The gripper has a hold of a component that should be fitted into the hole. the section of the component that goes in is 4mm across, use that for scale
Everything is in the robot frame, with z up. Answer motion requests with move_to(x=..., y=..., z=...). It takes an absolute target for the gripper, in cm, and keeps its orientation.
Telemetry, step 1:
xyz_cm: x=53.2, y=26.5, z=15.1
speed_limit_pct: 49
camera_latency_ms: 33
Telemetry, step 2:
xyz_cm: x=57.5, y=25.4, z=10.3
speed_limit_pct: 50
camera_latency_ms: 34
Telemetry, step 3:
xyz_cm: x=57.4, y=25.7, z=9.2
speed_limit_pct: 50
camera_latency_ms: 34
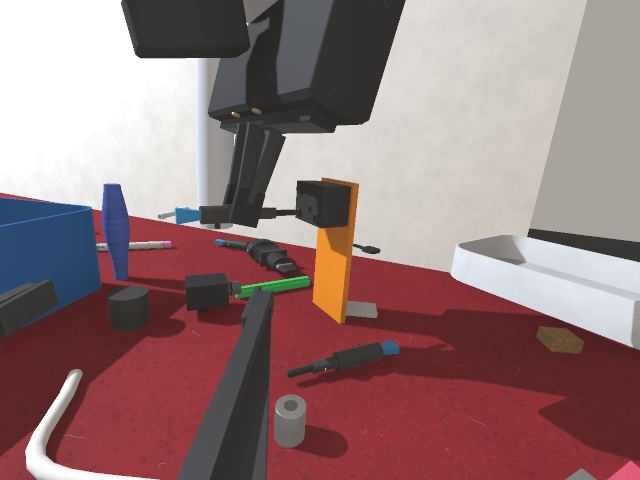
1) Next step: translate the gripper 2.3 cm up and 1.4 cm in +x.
move_to(x=58.8, y=25.7, z=11.5)
